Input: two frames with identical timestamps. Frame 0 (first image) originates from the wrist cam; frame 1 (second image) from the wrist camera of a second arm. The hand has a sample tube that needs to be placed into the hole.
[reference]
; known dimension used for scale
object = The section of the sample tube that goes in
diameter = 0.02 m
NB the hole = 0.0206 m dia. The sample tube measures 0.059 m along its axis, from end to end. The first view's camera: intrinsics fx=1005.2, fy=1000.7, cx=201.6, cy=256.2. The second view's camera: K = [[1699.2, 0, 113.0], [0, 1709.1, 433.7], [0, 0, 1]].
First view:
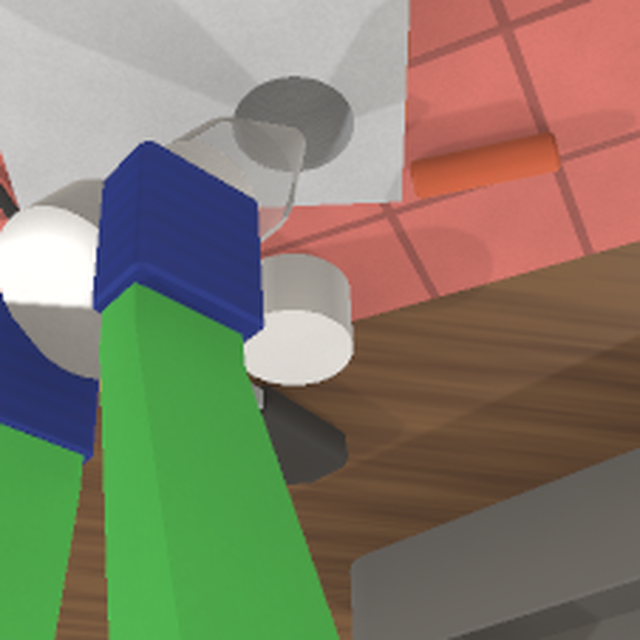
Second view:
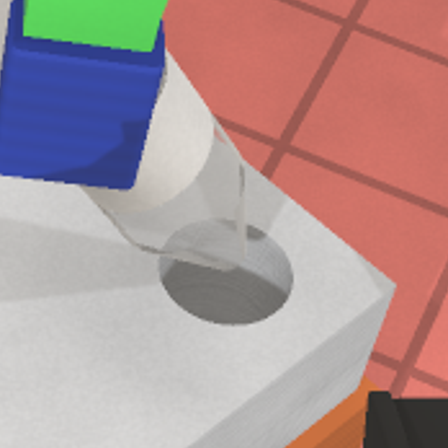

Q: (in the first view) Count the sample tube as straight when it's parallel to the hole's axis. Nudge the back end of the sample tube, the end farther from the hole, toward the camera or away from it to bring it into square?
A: Away from it
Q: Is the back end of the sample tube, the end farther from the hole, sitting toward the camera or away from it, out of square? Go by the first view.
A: Toward the camera
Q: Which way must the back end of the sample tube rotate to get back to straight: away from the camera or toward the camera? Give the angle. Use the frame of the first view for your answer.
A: Away from the camera, 18.5°
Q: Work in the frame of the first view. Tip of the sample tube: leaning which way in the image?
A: Right
